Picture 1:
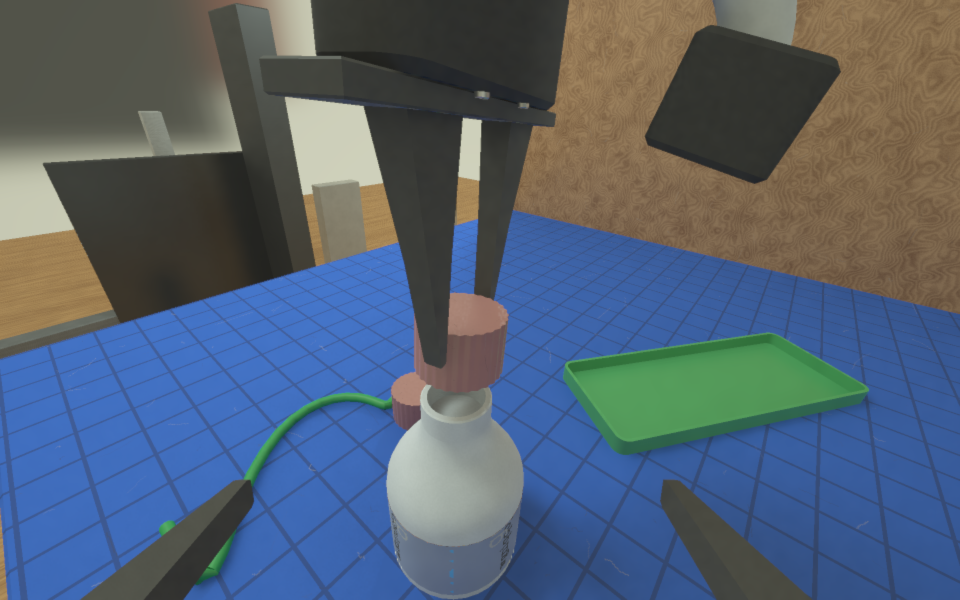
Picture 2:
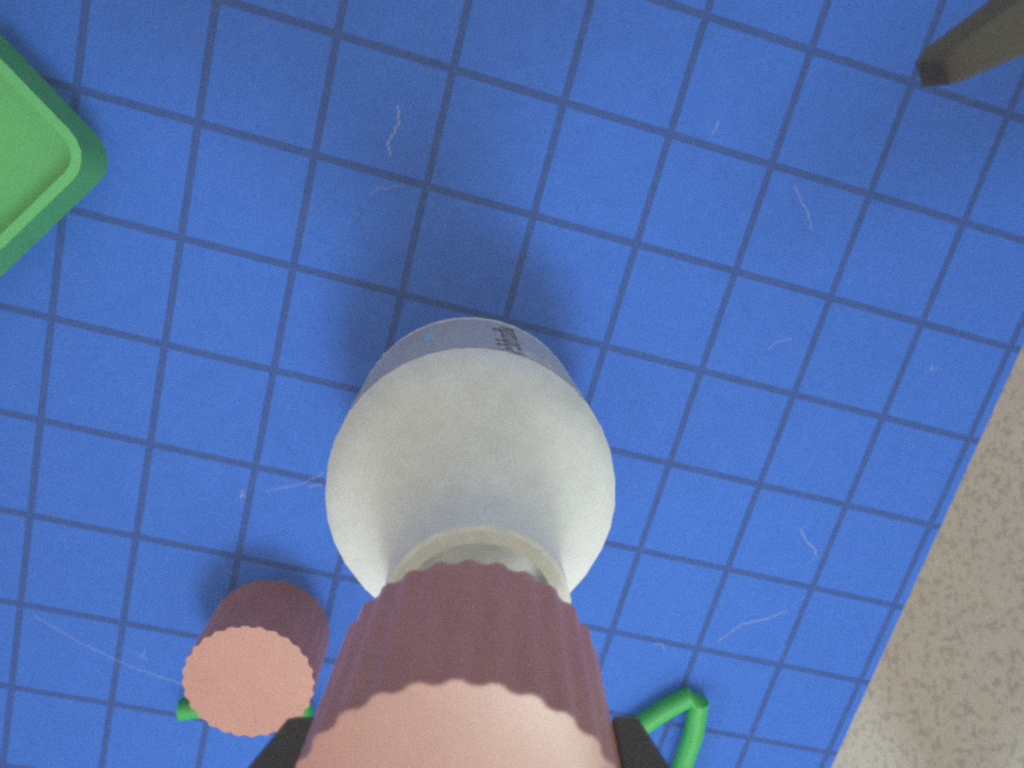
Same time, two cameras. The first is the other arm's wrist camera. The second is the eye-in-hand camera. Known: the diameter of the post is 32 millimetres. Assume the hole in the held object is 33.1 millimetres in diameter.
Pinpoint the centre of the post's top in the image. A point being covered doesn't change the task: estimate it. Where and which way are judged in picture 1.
(456,395)
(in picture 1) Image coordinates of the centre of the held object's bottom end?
(458,364)
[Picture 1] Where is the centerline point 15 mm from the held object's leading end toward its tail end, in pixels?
(460,333)
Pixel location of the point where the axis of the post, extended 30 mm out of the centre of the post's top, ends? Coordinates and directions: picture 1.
(456,339)
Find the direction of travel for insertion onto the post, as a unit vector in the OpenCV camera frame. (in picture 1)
[-0.03, 0.88, 0.47]
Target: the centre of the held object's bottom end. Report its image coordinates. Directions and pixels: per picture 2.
(469,677)
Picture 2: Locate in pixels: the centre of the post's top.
(477,614)
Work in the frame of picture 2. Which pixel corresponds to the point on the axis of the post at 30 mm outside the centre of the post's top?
(482,751)
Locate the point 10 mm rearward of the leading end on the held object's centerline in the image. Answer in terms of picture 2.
(465,728)
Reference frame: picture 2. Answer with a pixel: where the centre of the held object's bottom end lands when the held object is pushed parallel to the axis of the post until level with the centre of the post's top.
(467,613)
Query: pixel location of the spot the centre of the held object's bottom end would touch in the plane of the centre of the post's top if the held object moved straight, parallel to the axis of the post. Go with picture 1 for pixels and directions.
(458,393)
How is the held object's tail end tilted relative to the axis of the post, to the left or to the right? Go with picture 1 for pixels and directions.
right
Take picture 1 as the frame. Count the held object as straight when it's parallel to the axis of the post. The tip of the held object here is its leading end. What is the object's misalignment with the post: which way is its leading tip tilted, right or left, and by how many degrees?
Left, 2 degrees
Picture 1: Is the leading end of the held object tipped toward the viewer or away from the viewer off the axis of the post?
toward
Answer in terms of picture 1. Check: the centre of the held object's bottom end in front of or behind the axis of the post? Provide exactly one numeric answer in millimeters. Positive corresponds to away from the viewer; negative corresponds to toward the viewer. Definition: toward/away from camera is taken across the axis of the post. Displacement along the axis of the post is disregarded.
+1
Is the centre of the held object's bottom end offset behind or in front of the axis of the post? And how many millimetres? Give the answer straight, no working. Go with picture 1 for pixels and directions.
1 mm behind
